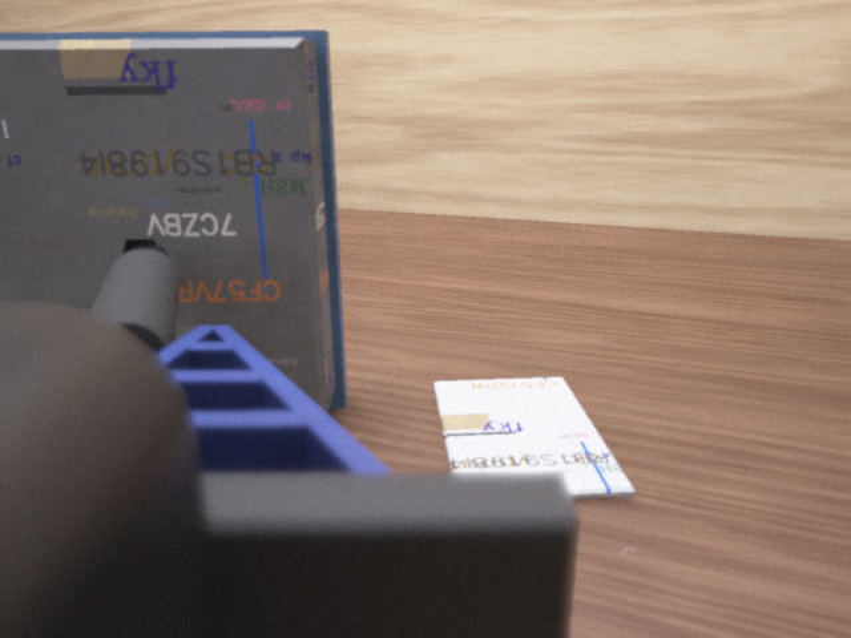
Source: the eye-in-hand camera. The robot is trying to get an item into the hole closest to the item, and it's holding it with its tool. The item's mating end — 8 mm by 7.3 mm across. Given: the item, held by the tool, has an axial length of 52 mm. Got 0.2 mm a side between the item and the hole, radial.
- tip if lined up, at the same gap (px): (130, 264)
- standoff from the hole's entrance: 6.2 mm
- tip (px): (150, 263)
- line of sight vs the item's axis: 15.8°
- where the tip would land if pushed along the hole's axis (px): (162, 256)
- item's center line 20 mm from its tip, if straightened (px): (107, 293)
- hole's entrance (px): (142, 256)
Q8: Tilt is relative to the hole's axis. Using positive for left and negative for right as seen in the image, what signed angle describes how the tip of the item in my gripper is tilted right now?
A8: 17.1°
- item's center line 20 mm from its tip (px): (142, 292)
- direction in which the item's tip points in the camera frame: [-0.29, -0.34, 0.89]
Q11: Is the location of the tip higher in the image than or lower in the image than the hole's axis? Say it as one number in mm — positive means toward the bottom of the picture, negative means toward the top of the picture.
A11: -0.2
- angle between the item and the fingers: 17.2°
